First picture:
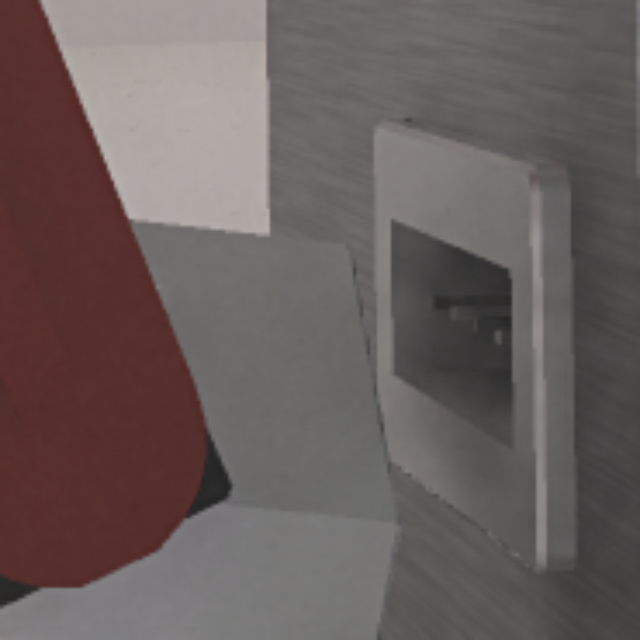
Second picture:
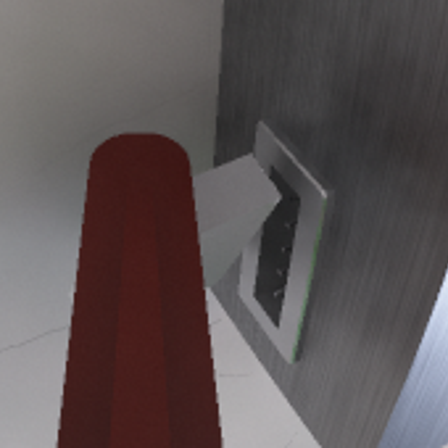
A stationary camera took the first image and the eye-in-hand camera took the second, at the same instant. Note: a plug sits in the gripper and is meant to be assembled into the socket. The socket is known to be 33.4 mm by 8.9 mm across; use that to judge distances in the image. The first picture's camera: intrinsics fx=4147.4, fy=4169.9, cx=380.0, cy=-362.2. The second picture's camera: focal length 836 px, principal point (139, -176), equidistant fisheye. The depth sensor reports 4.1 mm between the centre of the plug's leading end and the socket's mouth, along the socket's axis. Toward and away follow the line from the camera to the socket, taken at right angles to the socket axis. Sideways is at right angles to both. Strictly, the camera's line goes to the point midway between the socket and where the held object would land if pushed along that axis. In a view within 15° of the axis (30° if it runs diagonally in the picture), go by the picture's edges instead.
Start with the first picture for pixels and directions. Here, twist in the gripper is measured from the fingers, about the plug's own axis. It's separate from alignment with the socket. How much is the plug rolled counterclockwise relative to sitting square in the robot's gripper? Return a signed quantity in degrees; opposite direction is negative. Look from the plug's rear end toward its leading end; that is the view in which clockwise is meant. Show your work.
Across its leading end, its midline runs from (351, 517) to (376, 374)
Square in the fingers, that would run from (354, 525) to (373, 366)
So it's rolled about 20° clockwise
Answer: -20
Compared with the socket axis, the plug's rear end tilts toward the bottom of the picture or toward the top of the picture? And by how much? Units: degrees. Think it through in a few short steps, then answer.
Leading end at (363, 446)
10 mm back along its center line: (180, 426)
If it were straight, that would be at (179, 453)
The difference has a component of 27.1 px toward the top of the picture
At about 19.11 px/mm, that's 27.1 / 19.11 = 1.4 mm
Its rear end leans asin(1.4 / 10) = 8° that way, so its leading end points toward the bottom of the picture
Answer: up, 8°
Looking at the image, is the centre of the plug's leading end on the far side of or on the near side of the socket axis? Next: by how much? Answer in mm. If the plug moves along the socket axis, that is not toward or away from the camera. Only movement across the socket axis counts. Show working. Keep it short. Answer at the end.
The first picture: leading end at (363, 446), socket at (447, 325)
The second picture: leading end at (234, 223), socket at (275, 252)
Let g be the gap along the axis, d the offset away from the first picture's camera, and s the offset downward in the first picture
s ≈ 6.2 mm
In the first picture it looks 4.7 mm out along the axis: 0.98 g + 0.19 d = 4.7
In the second picture it looks -7.0 mm across the axis (down is positive): -0.68 d - 0.73 s = -7.0
Solving: g = 4.1 mm, d = 3.6 mm
Answer: far side, 3.6 mm
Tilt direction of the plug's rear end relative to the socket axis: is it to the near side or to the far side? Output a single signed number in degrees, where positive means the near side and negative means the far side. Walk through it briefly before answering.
If it were straight, the plug would be seen about 80° from end-on
It's seen about 82° from end-on
Its rear end leans 82 - 80 = 2° to the far side, so its leading end points to the near side
Answer: -2
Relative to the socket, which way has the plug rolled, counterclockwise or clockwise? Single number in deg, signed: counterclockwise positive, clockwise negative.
-20
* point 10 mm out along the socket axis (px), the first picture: (262, 332)
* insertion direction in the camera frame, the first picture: [0.98, 0.00, 0.18]
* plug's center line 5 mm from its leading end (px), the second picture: (209, 234)
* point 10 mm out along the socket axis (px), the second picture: (220, 272)
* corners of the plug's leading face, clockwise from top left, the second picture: (253, 152), (283, 196), (218, 282), (194, 244)
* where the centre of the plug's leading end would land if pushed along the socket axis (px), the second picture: (256, 215)
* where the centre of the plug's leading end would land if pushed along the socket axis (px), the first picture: (439, 443)
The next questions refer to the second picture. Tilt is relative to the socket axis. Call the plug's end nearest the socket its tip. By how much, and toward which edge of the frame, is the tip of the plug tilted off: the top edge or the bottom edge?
5° toward the top edge
